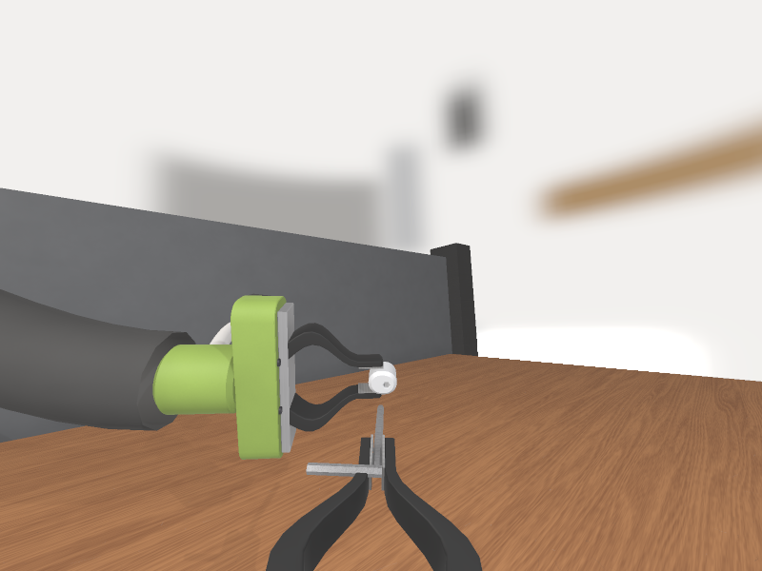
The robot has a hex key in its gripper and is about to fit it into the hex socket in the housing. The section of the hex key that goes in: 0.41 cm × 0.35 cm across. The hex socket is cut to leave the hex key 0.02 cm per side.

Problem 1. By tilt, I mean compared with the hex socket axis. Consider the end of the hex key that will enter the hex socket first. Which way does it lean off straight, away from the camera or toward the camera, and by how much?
Away from the camera, 17°
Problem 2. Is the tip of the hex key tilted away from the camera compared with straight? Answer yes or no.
yes
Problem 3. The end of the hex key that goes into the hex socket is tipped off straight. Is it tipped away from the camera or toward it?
away
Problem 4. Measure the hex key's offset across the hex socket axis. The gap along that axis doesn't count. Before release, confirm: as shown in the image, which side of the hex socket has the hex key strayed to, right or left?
Left
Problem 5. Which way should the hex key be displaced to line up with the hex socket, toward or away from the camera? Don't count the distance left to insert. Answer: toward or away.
toward
